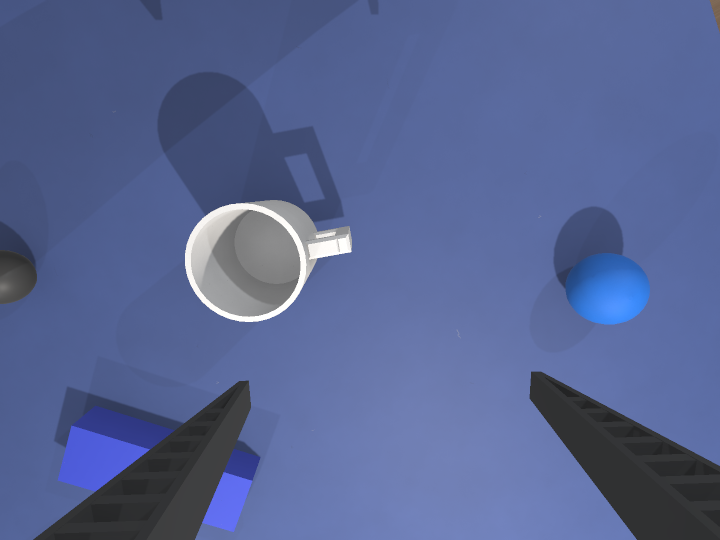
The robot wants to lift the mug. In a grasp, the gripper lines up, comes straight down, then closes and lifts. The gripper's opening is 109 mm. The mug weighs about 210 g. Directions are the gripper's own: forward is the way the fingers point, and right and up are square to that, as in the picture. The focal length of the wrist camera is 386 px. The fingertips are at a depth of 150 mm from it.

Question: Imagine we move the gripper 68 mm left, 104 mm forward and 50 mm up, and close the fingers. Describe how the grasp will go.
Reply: It's held firmly, and lifts cleanly.

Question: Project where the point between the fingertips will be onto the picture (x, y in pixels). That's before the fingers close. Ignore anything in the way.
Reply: (266, 235)

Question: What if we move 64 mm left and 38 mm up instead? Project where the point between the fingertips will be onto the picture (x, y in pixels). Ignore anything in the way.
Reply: (216, 299)

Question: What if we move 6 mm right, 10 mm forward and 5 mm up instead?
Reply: (402, 364)

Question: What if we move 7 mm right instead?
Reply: (407, 389)

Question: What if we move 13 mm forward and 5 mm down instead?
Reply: (387, 384)
